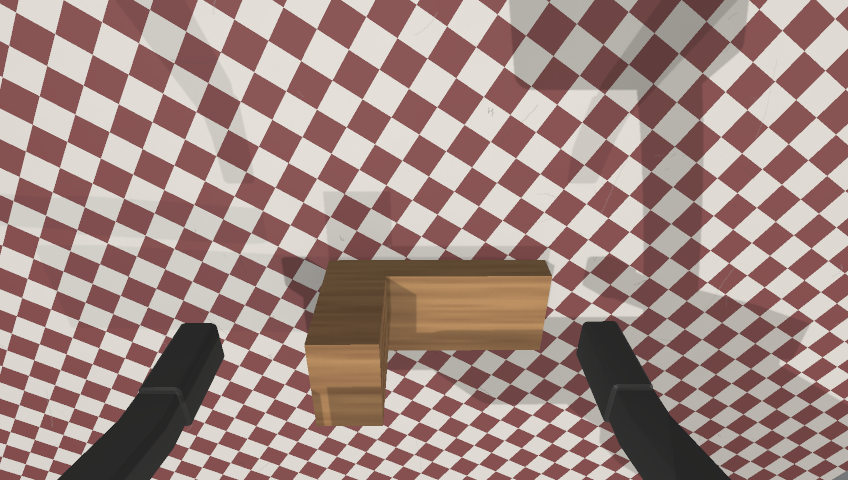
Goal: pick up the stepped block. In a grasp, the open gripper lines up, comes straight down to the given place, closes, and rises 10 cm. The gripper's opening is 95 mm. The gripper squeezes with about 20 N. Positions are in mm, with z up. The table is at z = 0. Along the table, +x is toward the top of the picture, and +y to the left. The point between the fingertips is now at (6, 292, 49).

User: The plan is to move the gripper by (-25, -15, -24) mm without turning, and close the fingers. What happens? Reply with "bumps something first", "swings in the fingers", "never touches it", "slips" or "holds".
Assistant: holds
